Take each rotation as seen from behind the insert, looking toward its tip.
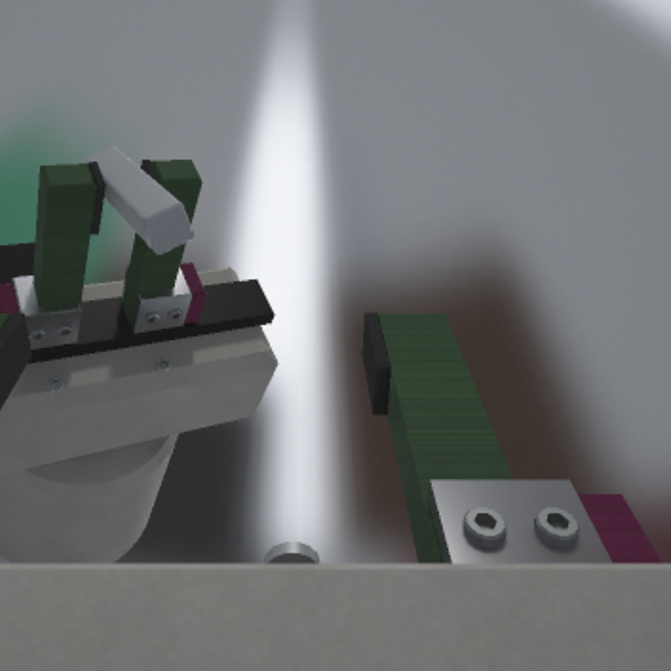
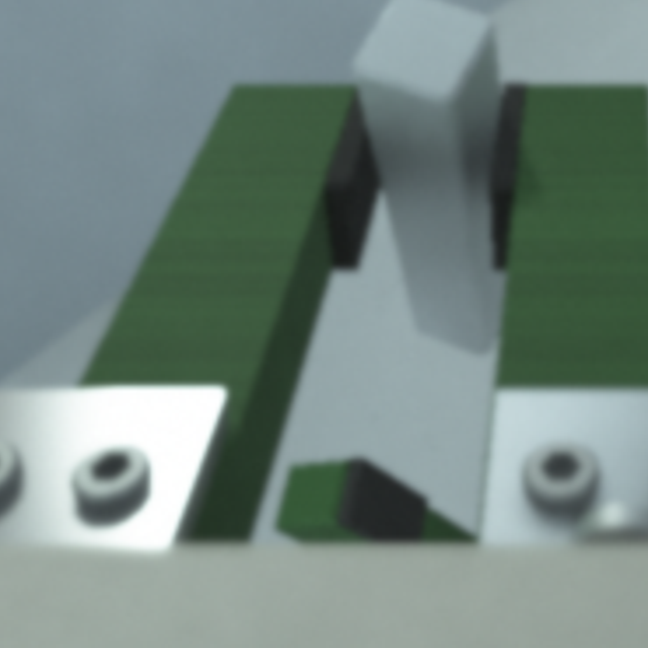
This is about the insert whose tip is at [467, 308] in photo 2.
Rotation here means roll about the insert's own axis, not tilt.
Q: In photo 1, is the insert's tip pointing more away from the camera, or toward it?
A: Toward

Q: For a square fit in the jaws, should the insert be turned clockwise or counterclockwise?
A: Counterclockwise
